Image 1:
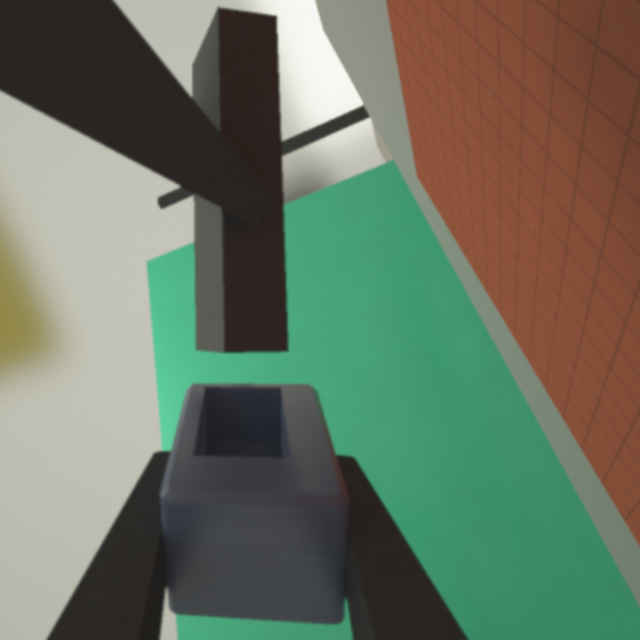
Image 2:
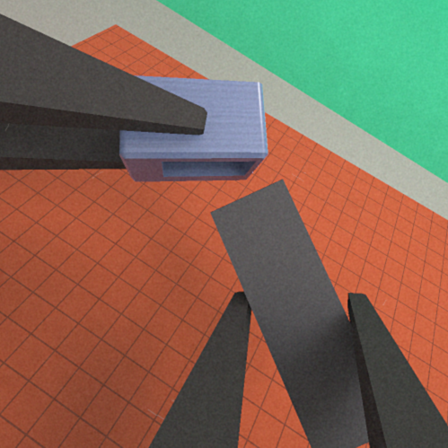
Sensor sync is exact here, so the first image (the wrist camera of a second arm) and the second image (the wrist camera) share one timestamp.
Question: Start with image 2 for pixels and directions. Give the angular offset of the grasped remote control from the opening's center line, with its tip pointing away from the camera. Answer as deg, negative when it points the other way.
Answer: -3.1

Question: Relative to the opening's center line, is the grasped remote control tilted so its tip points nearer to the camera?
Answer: Yes

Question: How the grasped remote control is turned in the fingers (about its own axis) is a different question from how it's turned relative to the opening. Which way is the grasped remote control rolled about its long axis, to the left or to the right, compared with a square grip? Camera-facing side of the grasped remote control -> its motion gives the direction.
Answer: Right

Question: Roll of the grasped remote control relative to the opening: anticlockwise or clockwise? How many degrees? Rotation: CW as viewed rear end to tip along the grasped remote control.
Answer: Anticlockwise, 20.0 degrees

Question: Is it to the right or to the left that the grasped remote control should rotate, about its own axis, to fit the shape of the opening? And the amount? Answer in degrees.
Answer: Right, 20.0 degrees

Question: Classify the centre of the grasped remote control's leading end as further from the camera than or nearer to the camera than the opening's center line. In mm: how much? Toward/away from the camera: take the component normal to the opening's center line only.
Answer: Further, 1.6 mm

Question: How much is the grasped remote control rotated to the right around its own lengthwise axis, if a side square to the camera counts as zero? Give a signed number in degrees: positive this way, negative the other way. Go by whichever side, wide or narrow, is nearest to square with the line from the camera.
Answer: -4.5

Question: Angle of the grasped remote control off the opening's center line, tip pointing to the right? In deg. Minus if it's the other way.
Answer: -20.5

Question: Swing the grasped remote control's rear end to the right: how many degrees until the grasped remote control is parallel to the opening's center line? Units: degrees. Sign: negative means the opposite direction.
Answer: -20.5
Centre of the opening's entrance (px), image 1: [242, 417]
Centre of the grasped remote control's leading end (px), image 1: [238, 351]
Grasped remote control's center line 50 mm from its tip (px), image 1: [234, 186]
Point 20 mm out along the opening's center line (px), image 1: [240, 348]
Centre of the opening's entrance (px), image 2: [207, 169]
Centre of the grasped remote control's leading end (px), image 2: [248, 196]
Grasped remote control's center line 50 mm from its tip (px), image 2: [300, 311]
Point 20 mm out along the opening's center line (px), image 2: [209, 217]
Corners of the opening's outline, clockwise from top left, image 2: [161, 161], [256, 161], [244, 175], [163, 176]
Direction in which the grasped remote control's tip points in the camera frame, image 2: [-0.41, -0.90, 0.14]
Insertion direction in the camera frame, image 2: [-0.07, -0.97, 0.23]
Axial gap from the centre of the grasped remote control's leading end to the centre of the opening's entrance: 12.3 mm
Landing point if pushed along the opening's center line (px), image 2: [246, 168]
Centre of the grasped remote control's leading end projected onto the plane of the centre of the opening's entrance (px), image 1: [239, 389]
